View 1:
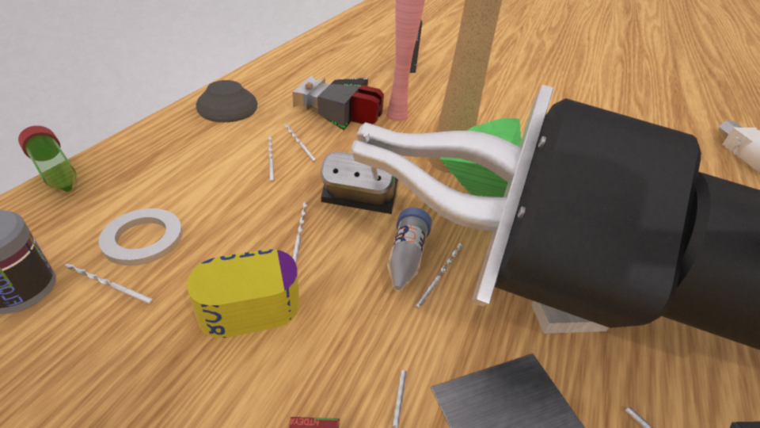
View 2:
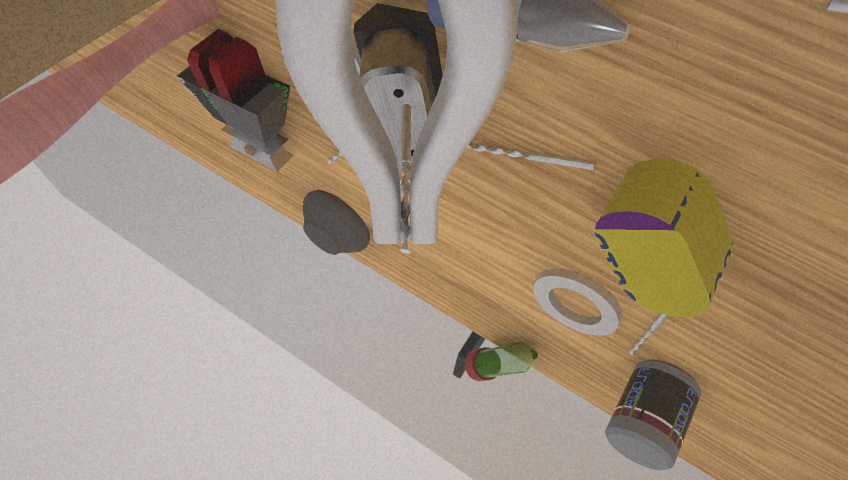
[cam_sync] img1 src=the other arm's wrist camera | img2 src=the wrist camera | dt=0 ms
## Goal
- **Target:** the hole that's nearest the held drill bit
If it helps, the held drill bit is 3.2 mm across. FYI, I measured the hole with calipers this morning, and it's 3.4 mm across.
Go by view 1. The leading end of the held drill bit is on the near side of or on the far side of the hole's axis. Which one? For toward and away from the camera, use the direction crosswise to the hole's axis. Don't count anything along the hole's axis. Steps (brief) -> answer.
View 1: leading end at (375, 177), hole at (378, 178)
View 2: leading end at (406, 107), hole at (398, 93)
Let g be the gap along the axis, d the offset away from view 1's camera, and s the offset to the right in view 1
s ≈ -1.5 mm
In view 1 it looks 0.3 mm out along the axis: 0.36 g + 0.93 d + 0.01 s = 0.3
In view 2 it looks 4.1 mm out along the axis: 0.6 g + 0.4 d - 0.69 s = 4.1
Solving: g = 6.6 mm, d = -2.2 mm
Answer: near side
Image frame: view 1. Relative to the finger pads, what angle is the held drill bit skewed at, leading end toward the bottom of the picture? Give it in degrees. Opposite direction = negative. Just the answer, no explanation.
-1
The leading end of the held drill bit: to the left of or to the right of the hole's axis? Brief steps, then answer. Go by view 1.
Leading end at (375, 177), hole at (378, 178)
Gap along the axis ≈ 6.6 mm
Pushed straight in, it lands at (376, 181)
Its miss has a component of 2.5 px left
Scale that way ≈ 1.63 px/mm
Offset = 2.5 / 1.63 = 1.5 mm
Answer: left
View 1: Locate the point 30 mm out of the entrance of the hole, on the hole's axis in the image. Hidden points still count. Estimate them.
(376, 158)
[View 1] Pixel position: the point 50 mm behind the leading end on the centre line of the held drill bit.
(367, 141)
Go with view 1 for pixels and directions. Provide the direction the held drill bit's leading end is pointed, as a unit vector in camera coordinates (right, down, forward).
[0.08, 0.28, 0.96]
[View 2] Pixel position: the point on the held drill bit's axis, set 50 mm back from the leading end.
(405, 228)
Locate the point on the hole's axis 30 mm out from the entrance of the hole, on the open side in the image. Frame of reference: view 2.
(395, 155)
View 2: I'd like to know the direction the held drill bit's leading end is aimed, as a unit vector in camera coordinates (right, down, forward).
[-0.01, -0.80, 0.60]
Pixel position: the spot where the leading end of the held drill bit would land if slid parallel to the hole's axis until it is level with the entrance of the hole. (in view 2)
(406, 94)
